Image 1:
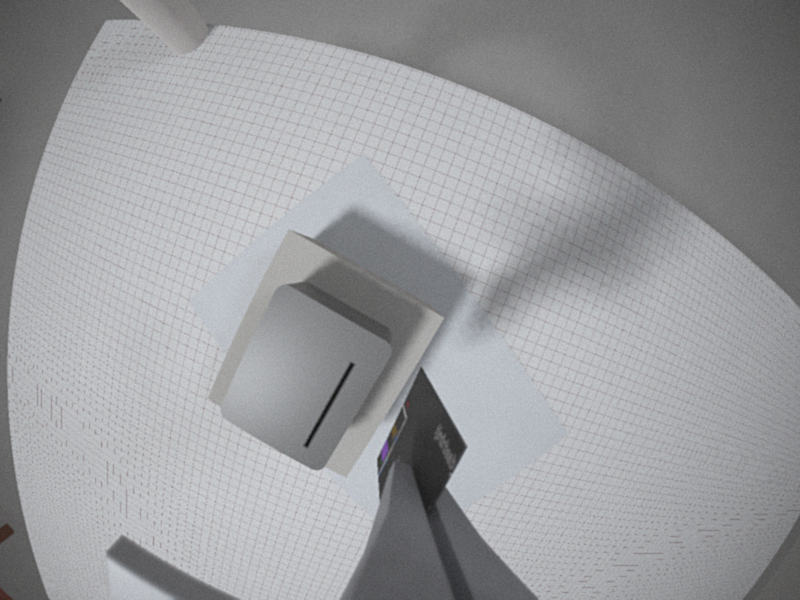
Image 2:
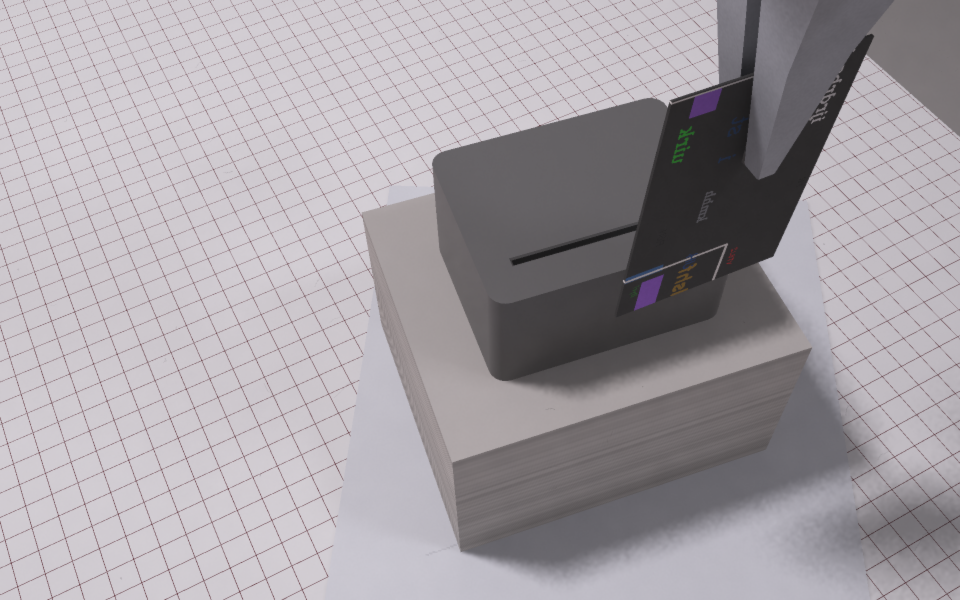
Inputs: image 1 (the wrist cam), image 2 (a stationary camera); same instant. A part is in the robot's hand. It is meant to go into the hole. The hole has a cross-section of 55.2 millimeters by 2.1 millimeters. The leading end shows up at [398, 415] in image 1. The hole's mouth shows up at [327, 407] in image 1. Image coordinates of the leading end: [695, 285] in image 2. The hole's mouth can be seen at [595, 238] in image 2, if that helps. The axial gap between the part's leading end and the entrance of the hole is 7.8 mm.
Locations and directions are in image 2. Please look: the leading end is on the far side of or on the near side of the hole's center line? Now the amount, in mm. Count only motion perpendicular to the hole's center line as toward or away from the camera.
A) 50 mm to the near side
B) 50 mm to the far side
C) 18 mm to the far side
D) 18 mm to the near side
D

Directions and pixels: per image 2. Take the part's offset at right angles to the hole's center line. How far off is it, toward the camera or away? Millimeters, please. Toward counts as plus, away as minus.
+18 mm

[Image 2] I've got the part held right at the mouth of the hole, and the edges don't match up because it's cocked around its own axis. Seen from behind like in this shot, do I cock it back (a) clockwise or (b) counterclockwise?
a

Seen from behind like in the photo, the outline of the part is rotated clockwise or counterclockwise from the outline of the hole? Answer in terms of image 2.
counterclockwise

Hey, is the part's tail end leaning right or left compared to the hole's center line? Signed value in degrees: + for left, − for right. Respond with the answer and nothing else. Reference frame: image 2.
-3
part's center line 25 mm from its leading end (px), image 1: [403, 436]
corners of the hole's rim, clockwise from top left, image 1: [350, 362], [354, 364], [307, 447], [304, 445]
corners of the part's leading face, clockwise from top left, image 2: [618, 314], [767, 256], [769, 258], [619, 316]
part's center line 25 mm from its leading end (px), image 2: [714, 233]
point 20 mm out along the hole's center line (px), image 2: [600, 195]
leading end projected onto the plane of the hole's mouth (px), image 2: [691, 301]
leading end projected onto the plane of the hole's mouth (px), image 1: [398, 409]

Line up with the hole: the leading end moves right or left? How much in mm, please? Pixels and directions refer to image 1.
36 mm left
